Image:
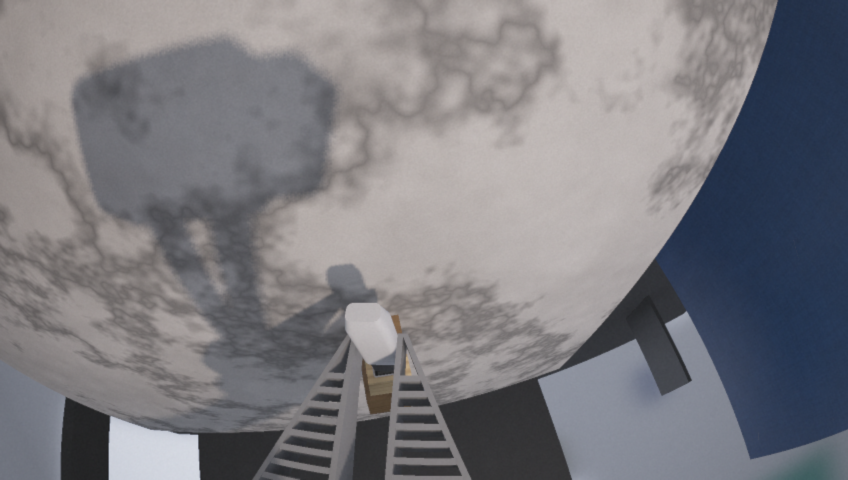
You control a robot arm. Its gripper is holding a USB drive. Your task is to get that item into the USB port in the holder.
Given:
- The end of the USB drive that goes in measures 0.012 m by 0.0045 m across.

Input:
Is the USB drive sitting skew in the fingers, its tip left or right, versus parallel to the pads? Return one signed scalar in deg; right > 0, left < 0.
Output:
0
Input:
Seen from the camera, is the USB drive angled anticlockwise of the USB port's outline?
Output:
No
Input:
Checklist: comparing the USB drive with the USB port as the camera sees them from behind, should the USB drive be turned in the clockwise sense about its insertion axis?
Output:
No
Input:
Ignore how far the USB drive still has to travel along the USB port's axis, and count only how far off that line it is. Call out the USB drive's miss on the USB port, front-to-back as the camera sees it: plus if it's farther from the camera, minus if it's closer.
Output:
-2.9 mm
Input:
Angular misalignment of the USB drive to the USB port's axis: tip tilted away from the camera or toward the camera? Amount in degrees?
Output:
toward, 3 degrees
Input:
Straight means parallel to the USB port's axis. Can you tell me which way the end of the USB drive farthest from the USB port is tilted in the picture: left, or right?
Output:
Left
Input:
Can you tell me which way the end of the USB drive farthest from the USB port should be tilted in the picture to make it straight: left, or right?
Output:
Right
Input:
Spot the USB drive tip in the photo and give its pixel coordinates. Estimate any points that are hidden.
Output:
(389, 366)
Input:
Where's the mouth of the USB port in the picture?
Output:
(388, 369)
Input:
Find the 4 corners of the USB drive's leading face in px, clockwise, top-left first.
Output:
(375, 361), (404, 361), (404, 371), (374, 371)
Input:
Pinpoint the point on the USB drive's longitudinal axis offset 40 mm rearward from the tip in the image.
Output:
(365, 318)
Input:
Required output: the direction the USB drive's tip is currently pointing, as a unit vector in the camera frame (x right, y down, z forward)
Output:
[0.09, 0.68, 0.72]
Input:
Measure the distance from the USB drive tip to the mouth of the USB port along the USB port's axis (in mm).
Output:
12.5 mm
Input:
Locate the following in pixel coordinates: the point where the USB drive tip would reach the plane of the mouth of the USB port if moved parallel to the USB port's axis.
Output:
(389, 375)
